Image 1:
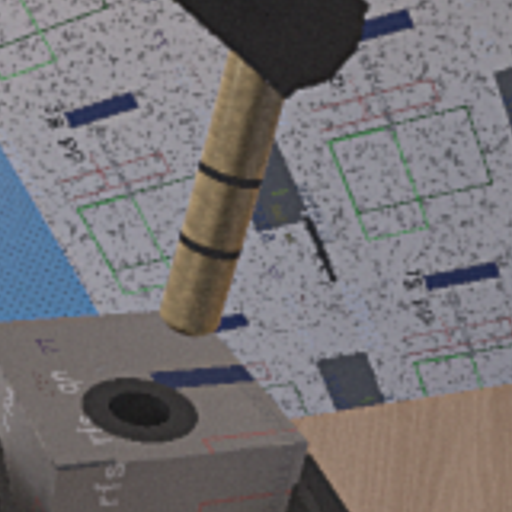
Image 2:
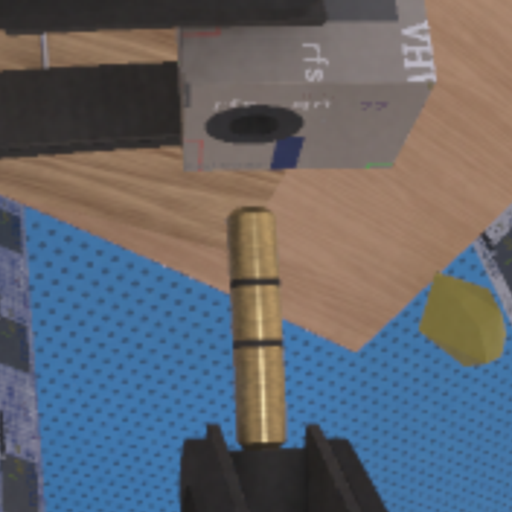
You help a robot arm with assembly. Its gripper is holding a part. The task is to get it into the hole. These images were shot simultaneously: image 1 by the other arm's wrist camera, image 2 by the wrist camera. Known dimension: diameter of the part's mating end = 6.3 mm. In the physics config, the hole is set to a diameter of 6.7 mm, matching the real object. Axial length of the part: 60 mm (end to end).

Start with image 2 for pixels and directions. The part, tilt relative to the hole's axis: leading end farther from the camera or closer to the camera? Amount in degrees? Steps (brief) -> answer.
If it were straight, the part would be seen about 72° from end-on
It's seen about 79° from end-on
Its rear end leans 79 - 72 = 7° farther from the camera, so its leading end points closer to the camera
Answer: closer, 7°
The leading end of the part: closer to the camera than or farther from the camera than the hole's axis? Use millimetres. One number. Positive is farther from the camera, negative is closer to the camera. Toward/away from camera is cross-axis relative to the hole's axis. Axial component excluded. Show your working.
Image 2: leading end at (250, 209), hole at (254, 125)
Image 1: leading end at (185, 327), hole at (140, 409)
Let g be the gap along the axis, d the offset away from image 2's camera, and s the offset to the right in image 2
s ≈ -1.2 mm
In image 2 it looks 10.6 mm out along the axis: 0.92 g + 0.39 d = 10.6
In image 1 it looks 3.2 mm across the axis (right is positive): 0.84 d - 0.54 s = 3.2
Solving: g = 10.2 mm, d = 3.0 mm
Answer: 3.0
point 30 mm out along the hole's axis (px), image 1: (181, 140)
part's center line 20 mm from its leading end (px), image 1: (238, 142)
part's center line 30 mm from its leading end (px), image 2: (262, 449)
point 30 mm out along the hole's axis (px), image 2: (267, 360)
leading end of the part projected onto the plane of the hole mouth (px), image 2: (245, 135)
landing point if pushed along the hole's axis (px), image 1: (170, 411)
